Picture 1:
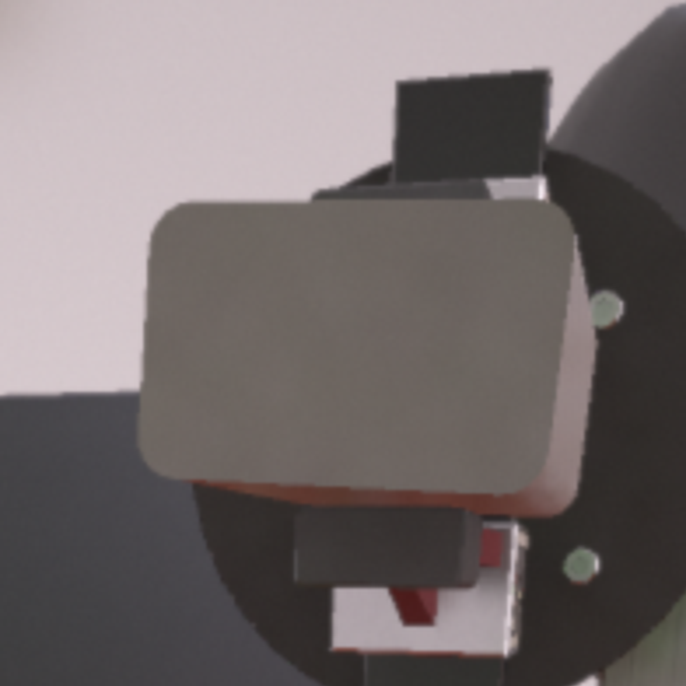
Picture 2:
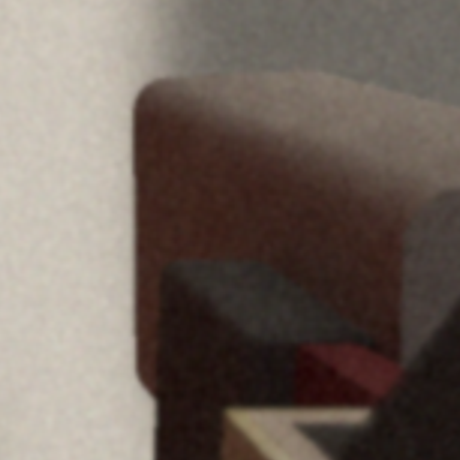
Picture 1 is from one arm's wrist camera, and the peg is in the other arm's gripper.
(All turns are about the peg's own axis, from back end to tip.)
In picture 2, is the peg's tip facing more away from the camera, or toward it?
away

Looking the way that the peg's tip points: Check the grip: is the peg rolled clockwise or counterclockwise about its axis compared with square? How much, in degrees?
counterclockwise, 2.6°
